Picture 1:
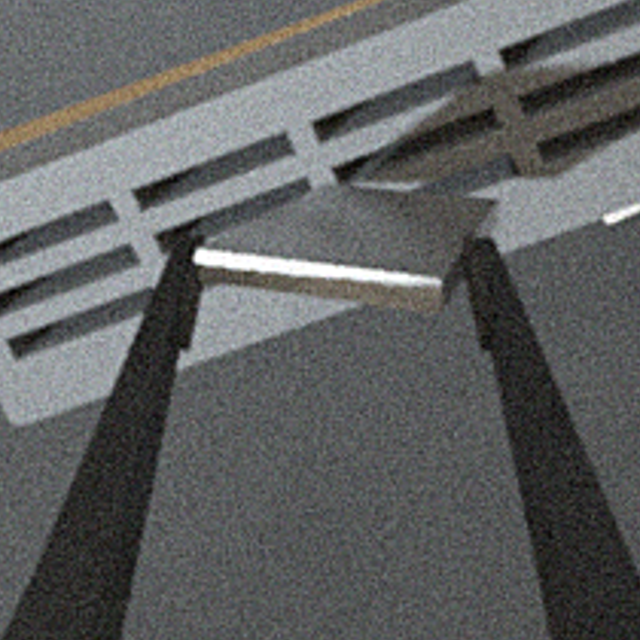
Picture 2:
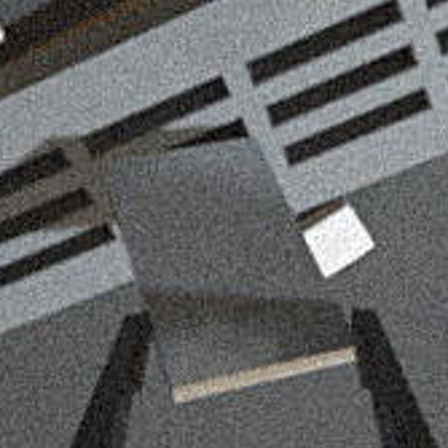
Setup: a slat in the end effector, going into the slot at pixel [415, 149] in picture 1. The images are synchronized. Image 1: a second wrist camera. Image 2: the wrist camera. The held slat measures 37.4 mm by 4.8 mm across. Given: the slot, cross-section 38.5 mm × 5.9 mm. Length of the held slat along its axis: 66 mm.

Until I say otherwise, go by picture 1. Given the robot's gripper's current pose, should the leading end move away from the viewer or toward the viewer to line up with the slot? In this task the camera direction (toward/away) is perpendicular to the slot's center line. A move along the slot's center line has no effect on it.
Toward
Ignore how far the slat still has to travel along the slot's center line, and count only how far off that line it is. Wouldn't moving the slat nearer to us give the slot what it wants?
Yes
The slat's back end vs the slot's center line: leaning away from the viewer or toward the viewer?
Toward
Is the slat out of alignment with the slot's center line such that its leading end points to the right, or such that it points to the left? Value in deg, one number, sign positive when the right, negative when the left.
13
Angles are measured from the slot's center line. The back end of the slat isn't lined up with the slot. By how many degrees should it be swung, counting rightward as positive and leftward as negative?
+13°
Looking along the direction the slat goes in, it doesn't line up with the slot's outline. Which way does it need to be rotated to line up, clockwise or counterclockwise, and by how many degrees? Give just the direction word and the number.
counterclockwise 23
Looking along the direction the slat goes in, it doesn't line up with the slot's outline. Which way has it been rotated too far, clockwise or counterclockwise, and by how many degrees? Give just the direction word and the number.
clockwise 23
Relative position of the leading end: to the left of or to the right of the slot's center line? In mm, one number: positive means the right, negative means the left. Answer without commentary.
-2.3
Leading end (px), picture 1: (410, 202)
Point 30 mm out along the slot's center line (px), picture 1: (422, 210)
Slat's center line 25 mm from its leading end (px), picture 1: (382, 225)
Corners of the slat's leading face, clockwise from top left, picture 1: (326, 182), (500, 199), (499, 223), (325, 205)
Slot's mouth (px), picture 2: (176, 157)
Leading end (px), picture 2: (180, 156)
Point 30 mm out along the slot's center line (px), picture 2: (173, 214)
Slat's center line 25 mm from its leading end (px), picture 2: (208, 228)
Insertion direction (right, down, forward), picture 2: [-0.06, -0.60, 0.80]
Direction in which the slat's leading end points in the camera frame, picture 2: [-0.31, -0.76, 0.58]
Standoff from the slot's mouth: 13.4 mm
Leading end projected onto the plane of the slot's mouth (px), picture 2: (181, 134)
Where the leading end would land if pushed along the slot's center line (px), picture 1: (408, 175)
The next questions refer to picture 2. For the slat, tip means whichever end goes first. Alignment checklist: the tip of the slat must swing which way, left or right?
right
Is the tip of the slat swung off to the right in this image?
No.
